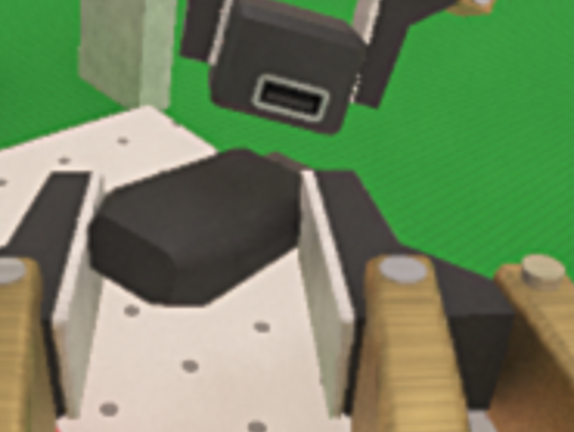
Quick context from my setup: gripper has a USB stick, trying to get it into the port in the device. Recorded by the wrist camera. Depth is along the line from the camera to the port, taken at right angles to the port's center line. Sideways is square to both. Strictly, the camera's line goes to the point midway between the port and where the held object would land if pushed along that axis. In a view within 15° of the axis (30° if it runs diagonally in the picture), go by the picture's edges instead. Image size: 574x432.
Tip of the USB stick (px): x=303, y=178
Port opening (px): x=291, y=98
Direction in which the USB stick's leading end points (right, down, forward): [0.50, -0.25, 0.83]
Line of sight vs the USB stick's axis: 26 degrees
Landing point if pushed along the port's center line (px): x=284, y=118
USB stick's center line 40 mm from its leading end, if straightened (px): x=344, y=310

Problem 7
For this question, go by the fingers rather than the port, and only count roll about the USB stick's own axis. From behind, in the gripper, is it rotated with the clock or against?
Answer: with

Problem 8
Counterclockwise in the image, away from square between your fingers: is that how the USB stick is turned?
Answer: No

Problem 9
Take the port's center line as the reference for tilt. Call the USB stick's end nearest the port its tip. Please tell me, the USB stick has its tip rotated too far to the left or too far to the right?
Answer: Too far to the right.

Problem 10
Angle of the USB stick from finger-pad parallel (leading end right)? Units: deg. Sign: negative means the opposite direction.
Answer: +31

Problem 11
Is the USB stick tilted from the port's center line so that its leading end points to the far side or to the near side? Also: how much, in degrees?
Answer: Far side, 20 degrees

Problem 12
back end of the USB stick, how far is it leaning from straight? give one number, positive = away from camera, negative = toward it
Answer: -20°

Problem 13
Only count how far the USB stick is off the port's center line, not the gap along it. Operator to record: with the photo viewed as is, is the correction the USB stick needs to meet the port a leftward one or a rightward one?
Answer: Rightward

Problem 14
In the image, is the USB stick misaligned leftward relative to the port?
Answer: Yes

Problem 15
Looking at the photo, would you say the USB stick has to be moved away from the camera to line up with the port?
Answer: No

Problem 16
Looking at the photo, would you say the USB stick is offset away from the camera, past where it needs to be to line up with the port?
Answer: Yes
